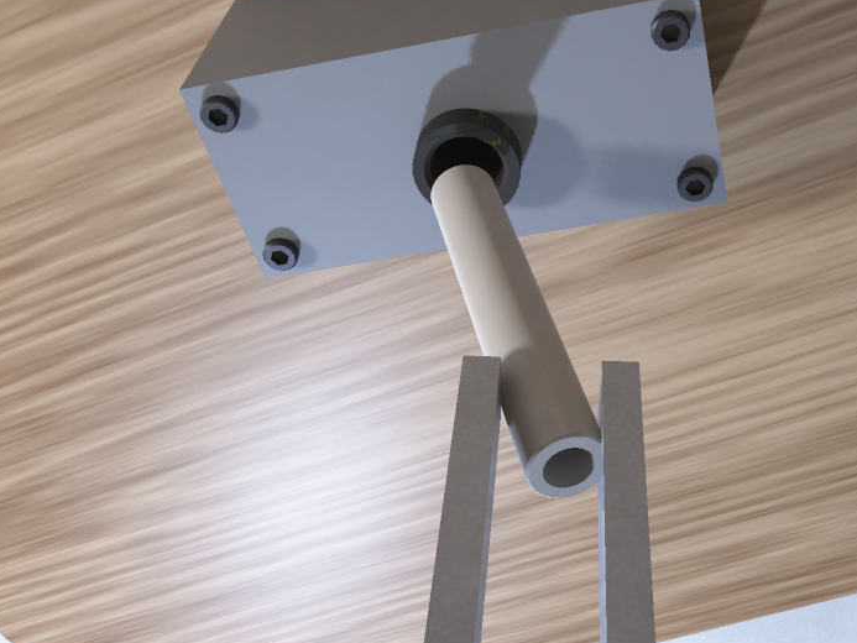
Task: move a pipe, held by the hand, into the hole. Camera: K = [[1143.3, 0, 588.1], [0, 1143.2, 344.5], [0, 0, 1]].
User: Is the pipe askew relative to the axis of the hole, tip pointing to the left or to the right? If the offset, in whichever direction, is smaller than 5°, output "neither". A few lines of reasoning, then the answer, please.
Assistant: Tip at [463, 193]
50 mm back along its center line: [531, 369]
If it were straight, that would be at [433, 377]
The difference has a component of 95.1 px to the right
At about 7.06 px/mm, that's 95.1 / 7.06 = 13.5 mm
Its rear end leans asin(13.5 / 50) = 16° that way, so its tip points to the left
Answer: left
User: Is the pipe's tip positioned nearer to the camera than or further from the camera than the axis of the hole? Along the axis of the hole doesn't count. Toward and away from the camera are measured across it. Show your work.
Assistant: Tip at [463, 193], hole at [466, 172]
Gap along the axis ≈ 6.1 mm
Pushed straight in, it lands at [466, 175]
Its miss has a component of 3.9 px further from the camera
Scale that way ≈ 4.83 px/mm
Offset = 3.9 / 4.83 = 0.8 mm
Answer: further
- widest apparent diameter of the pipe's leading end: 65 px
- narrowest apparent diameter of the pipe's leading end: 55 px
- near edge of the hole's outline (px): [471, 139]
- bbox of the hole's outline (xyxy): [429, 139, 503, 203]
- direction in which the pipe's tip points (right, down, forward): [-0.28, -0.60, 0.75]
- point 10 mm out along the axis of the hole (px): [461, 201]
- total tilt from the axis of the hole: 16°
